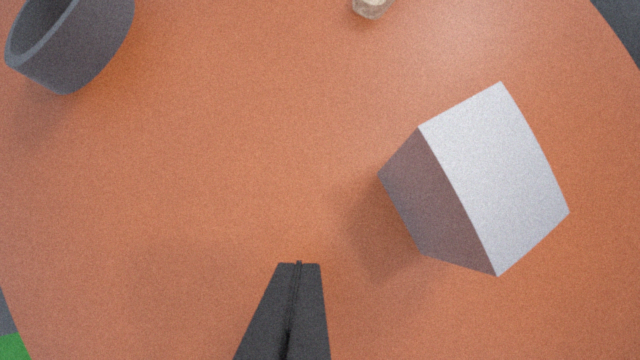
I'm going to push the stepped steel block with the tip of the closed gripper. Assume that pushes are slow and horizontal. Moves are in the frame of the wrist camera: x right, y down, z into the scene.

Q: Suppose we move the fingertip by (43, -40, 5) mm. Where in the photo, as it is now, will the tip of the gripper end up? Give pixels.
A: (418, 165)

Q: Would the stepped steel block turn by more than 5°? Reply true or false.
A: true

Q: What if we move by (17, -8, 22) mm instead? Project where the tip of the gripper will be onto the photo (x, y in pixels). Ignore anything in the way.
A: (343, 243)

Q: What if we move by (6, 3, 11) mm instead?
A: (318, 275)

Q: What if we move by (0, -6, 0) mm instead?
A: (299, 261)

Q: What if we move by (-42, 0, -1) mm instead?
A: (187, 272)

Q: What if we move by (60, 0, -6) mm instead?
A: (467, 275)
